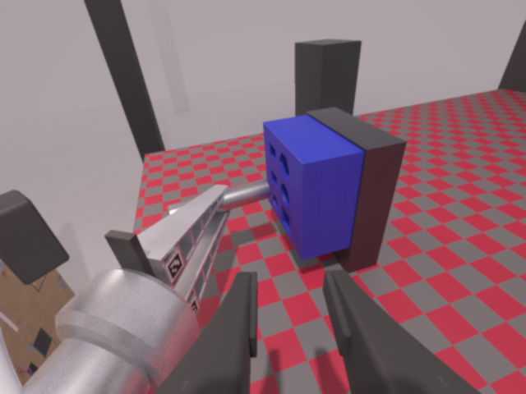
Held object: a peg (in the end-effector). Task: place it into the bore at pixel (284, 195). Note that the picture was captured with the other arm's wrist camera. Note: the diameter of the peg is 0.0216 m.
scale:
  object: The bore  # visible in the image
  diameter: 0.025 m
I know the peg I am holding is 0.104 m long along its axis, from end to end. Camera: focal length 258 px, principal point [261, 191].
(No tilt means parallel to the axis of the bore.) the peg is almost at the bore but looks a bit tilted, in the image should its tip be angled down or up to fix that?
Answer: its tip should be angled down.
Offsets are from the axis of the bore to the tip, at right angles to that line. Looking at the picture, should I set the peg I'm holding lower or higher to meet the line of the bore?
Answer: lower
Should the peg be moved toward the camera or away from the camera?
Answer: toward the camera
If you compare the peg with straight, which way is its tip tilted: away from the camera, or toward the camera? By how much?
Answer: Away from the camera, 5 degrees
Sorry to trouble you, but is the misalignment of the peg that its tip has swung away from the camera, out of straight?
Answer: Yes
